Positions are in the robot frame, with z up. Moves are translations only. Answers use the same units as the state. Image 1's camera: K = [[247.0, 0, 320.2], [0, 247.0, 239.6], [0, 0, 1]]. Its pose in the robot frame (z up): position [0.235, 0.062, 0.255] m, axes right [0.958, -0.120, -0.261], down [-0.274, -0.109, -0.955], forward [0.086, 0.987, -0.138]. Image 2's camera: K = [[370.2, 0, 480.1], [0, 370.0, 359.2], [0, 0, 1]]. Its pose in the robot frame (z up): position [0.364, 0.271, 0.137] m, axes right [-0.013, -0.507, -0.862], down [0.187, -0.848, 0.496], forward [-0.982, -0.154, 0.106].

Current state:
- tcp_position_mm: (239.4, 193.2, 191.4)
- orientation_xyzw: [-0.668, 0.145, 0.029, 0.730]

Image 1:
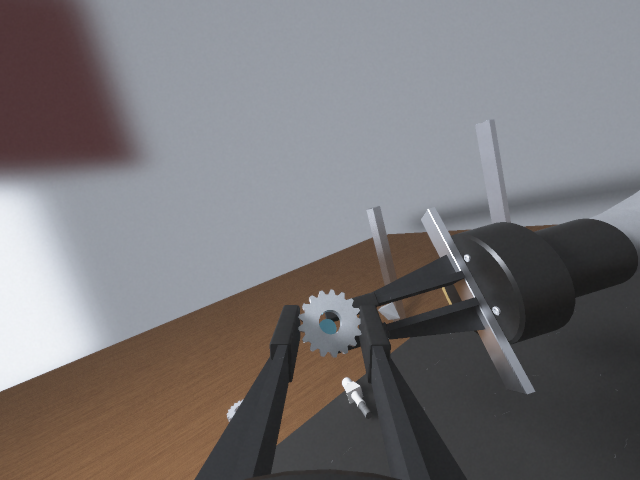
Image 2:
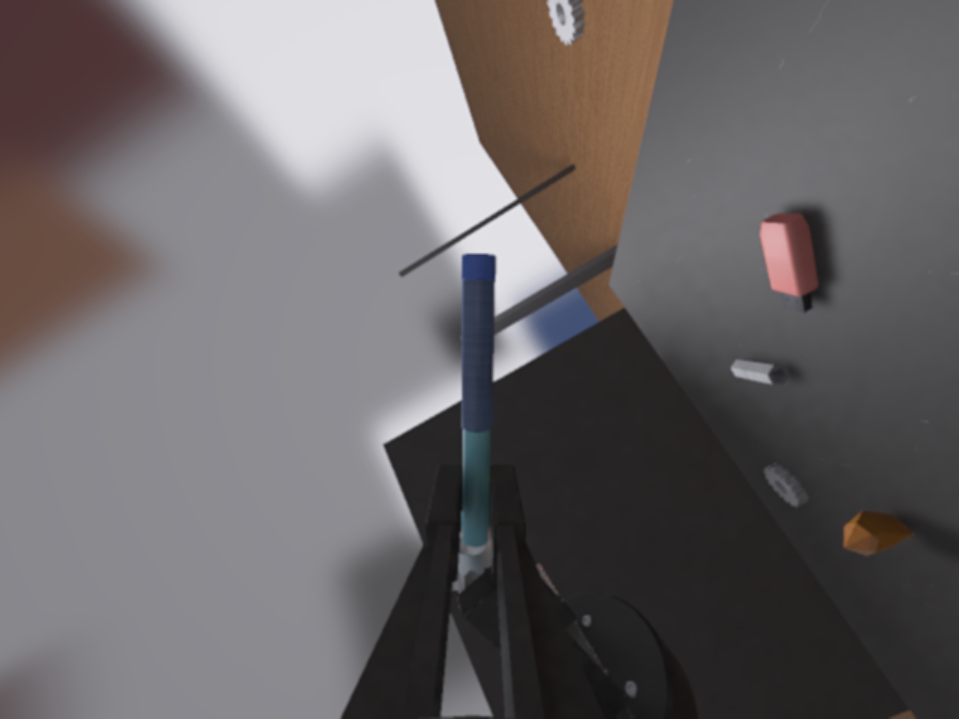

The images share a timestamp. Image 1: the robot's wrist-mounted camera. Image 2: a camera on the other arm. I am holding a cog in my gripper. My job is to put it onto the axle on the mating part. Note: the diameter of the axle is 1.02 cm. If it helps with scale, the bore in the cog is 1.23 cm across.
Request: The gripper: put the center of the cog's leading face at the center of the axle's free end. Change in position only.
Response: (-1.8, 0.4, -2.7)
